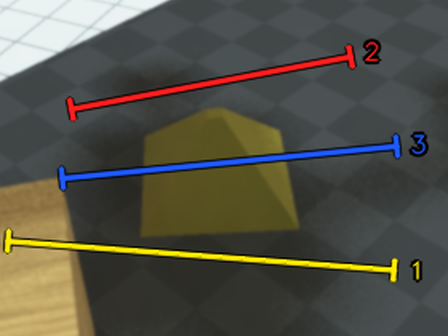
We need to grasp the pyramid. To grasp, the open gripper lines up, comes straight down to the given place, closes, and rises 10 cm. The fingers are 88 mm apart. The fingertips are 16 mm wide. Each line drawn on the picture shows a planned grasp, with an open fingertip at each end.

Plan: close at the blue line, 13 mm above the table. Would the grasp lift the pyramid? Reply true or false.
false
